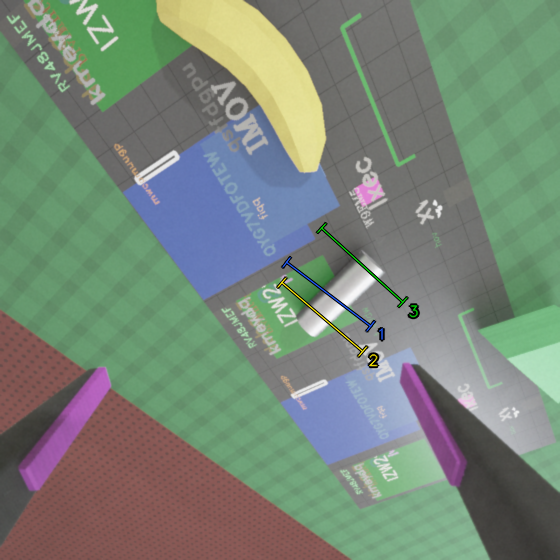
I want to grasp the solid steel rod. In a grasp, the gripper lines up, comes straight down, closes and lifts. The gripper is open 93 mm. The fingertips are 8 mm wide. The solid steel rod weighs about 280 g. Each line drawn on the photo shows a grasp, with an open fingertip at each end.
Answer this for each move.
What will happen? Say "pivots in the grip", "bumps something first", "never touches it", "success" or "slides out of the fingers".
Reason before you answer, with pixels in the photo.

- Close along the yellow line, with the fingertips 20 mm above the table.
Open fingertips: (281, 282) and (362, 351)
Way in: clear.
The fingers overlap it by 5 mm from their tips.
They meet a corner or a slope.
That's too steep for friction to hold.
Answer: slides out of the fingers
